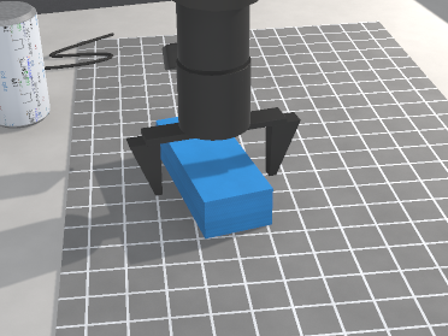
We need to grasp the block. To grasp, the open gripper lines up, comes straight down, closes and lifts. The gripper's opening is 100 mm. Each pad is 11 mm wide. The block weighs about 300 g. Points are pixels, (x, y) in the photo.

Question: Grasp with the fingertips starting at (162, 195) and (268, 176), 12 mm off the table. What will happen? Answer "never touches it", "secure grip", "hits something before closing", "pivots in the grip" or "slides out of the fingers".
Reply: secure grip
